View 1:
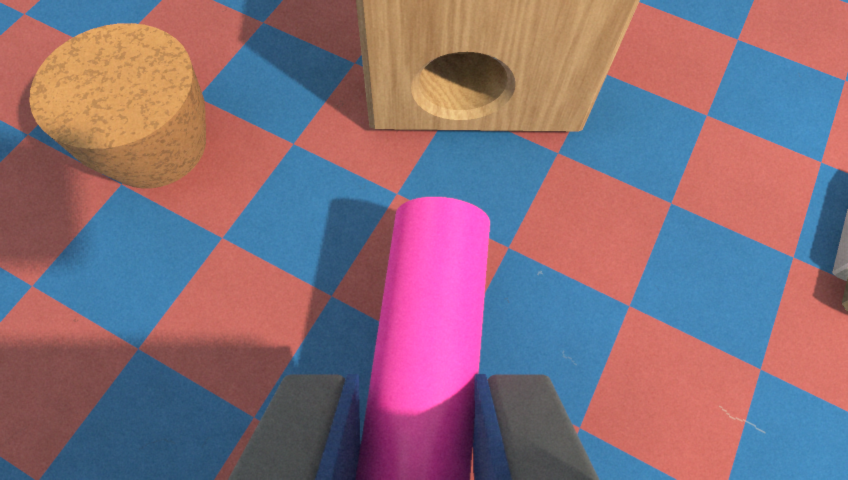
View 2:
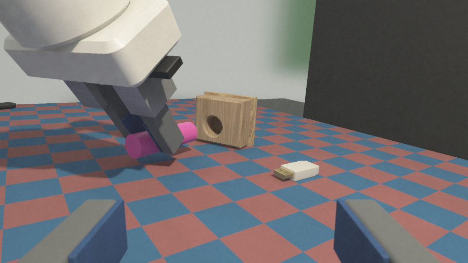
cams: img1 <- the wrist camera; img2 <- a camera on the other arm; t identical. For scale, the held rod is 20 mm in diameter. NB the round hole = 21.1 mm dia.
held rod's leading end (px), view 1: (442, 220)
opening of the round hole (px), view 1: (463, 88)
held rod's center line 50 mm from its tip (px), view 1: (413, 472)
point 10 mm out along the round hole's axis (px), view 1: (464, 123)
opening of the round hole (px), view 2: (212, 126)
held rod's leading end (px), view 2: (189, 131)
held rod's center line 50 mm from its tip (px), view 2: (149, 142)
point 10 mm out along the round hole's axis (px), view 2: (207, 128)
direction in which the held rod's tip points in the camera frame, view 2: [0.55, -0.17, 0.81]
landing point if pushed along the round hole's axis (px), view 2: (208, 125)
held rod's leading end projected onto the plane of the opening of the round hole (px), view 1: (440, 87)
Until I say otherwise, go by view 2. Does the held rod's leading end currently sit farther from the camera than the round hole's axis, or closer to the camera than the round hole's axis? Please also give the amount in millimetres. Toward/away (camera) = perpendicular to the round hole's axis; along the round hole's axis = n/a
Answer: farther, 4.8 mm
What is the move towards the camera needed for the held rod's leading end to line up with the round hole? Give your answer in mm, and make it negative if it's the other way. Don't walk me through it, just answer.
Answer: +4.8
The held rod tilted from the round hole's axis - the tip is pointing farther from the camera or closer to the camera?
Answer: closer
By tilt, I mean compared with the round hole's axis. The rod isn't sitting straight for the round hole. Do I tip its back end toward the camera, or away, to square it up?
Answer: Toward
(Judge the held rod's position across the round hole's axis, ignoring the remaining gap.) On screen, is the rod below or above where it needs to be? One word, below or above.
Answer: above
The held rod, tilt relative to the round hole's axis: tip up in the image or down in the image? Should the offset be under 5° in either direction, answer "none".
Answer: none
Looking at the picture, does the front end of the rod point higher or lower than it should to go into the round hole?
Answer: lower
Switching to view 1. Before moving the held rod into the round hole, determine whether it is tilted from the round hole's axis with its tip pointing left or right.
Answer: right
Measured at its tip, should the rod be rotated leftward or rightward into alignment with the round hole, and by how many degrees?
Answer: Leftward, 6.6°
